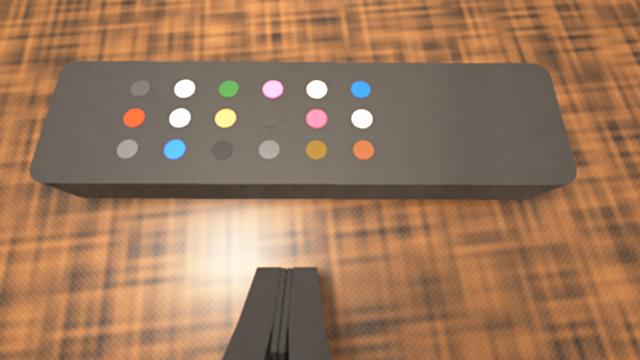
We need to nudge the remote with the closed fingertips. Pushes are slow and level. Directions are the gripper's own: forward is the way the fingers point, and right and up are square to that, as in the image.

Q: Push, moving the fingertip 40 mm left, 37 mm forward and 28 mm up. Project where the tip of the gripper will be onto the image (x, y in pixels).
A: [187, 151]

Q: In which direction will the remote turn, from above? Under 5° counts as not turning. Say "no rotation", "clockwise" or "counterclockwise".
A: clockwise

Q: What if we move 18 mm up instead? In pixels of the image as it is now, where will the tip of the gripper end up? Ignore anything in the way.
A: [285, 242]
